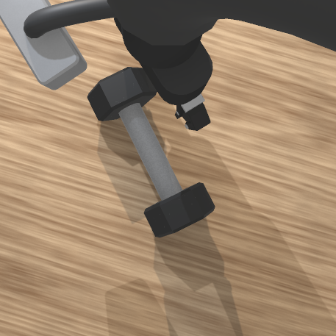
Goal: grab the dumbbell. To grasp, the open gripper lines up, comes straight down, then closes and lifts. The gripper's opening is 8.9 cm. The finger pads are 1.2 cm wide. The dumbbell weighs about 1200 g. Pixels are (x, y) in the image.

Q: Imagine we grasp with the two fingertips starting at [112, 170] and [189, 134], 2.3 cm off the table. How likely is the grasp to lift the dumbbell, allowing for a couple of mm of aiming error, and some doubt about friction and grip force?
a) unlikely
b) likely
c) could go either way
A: b
